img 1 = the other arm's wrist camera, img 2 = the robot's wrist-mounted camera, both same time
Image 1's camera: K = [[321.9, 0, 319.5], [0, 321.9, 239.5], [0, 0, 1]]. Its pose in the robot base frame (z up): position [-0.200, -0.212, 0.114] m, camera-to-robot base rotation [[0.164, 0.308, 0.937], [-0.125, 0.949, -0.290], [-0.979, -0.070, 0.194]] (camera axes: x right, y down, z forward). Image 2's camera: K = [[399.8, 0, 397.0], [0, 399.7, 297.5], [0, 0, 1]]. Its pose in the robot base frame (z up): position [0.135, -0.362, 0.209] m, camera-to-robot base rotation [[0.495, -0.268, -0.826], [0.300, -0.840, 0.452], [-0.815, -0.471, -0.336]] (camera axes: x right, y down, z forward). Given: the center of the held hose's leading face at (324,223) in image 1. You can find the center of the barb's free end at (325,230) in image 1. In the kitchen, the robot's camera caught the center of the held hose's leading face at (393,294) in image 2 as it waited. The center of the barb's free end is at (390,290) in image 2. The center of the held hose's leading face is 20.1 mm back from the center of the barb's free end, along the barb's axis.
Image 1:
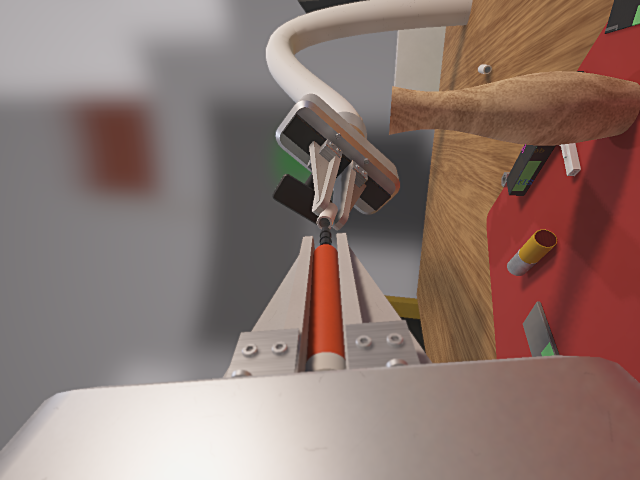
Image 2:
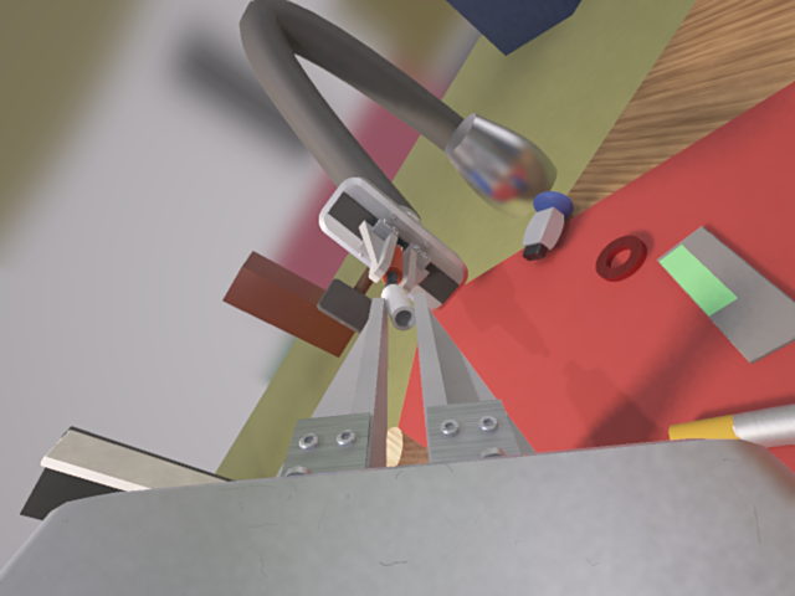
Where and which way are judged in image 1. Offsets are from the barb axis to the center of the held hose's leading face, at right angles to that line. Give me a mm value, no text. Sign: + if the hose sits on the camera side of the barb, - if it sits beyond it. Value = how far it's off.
-3.9
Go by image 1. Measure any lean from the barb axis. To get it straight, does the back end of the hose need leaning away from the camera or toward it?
Toward the camera
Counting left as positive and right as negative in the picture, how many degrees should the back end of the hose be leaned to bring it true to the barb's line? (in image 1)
9°
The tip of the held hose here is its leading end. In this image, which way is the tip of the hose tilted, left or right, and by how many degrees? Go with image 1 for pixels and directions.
Left, 9 degrees
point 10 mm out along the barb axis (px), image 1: (325,223)
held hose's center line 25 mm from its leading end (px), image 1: (329,211)
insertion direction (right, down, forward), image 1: [-0.01, 0.44, -0.90]
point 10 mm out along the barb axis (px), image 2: (390,296)
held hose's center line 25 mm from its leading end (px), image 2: (402,314)
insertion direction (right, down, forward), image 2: [0.01, -0.29, 0.96]
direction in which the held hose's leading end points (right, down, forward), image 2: [-0.15, -0.32, 0.94]
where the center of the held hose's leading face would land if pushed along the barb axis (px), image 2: (394,283)
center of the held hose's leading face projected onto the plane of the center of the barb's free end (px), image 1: (324,237)
